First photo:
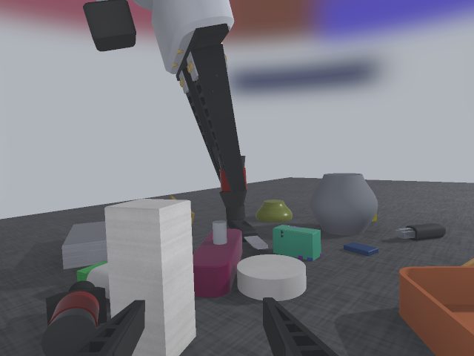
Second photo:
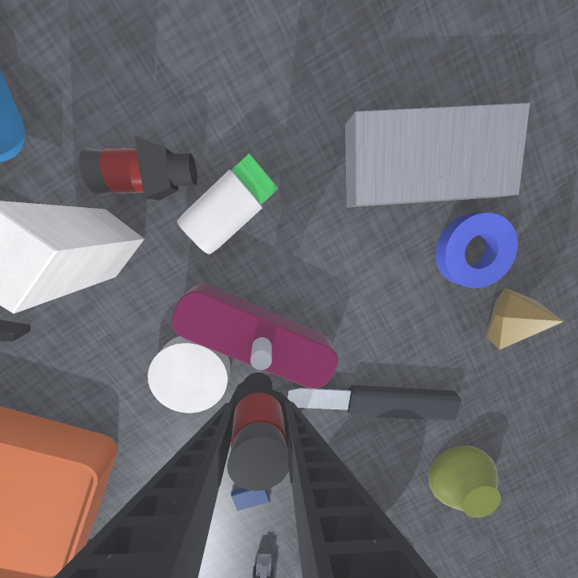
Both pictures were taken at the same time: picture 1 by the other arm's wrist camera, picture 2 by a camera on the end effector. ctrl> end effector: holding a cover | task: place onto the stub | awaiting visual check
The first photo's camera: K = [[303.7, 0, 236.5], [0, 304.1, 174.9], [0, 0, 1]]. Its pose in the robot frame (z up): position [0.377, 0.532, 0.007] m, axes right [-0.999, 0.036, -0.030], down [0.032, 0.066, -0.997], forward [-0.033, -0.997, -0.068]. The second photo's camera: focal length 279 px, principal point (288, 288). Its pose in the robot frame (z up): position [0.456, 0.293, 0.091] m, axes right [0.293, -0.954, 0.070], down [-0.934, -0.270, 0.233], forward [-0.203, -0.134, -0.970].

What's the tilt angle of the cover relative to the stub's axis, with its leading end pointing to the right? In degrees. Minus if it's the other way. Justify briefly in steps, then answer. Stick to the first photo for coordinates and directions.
Leading end at (235, 218)
10 mm back along its center line: (235, 207)
If it were straight, that would be at (235, 207)
The difference has a component of 0.4 px to the left
At about 1.17 px/mm, that's 0.4 / 1.17 = 0.3 mm
Its back end leans asin(0.3 / 10) = 2° that way, so its leading end points to the right
Final answer: 2
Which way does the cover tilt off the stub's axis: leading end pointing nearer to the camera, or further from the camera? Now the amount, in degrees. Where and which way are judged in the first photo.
Nearer, 3 deg
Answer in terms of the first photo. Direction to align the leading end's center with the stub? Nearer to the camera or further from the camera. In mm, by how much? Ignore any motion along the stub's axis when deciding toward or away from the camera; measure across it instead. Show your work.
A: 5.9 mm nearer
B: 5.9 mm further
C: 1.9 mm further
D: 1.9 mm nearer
The first photo: leading end at (235, 218), stub at (219, 221)
The second photo: leading end at (257, 385), stub at (261, 360)
Let g be the gap along the axis, d the offset away from the first photo's camera, and s the offset to the right in the first photo
s ≈ 14.2 mm
In the first photo it looks 2.2 mm out along the axis: 0.98 g + 0.22 d - 0.01 s = 2.2
In the second photo it looks -1.3 mm across the axis (right is positive): 0.98 d - 0.22 s = -1.3
Solving: g = 2.0 mm, d = 1.9 mm
Final answer: D
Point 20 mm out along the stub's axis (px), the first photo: (218, 198)
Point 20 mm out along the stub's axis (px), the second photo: (260, 380)
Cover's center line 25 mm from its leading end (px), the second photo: (258, 415)
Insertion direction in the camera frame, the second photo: [-0.07, -0.23, 0.97]
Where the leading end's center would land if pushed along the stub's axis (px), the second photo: (257, 383)
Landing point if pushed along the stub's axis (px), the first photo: (235, 220)
